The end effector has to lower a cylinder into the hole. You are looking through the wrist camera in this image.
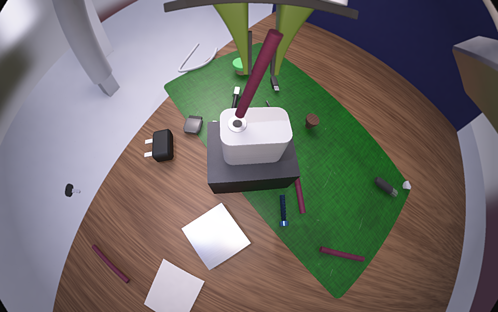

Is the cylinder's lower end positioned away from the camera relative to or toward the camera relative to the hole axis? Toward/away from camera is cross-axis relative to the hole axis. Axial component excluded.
away
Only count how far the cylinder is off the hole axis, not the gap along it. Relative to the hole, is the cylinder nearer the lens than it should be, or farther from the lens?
Farther
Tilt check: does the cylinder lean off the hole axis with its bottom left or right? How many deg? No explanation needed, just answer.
13° left
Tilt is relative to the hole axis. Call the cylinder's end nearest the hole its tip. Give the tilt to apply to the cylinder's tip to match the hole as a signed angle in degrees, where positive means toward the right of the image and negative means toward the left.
+13°
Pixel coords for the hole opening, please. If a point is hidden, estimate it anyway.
(237, 123)
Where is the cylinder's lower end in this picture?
(239, 114)
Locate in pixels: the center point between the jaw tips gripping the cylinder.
(260, 73)
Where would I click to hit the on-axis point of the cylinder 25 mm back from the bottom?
(247, 95)
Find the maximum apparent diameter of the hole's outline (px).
10
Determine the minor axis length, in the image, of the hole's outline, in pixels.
8
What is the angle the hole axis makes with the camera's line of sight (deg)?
34
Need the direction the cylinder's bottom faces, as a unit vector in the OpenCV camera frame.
[-0.28, 0.38, 0.88]
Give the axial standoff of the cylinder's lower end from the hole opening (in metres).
0.007
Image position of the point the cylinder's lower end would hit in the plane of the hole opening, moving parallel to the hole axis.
(239, 119)
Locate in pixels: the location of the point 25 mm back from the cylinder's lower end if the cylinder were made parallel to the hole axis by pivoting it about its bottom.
(240, 94)
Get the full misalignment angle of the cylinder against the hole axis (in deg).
13
